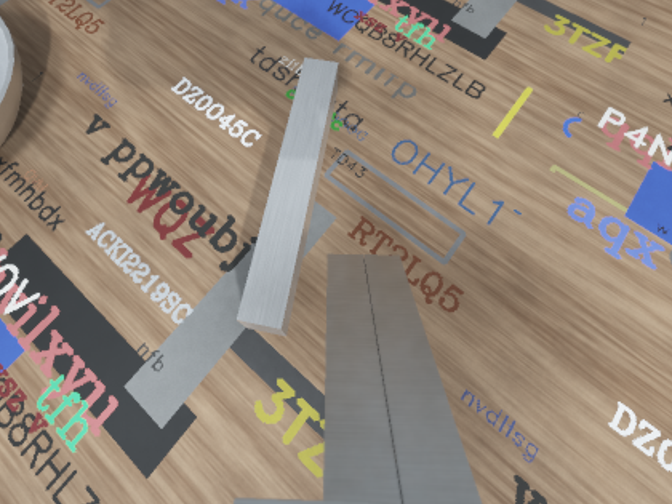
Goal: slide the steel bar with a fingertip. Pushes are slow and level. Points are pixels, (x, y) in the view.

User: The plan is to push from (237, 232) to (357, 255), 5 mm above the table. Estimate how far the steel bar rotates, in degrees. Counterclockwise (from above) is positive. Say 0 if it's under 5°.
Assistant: 42
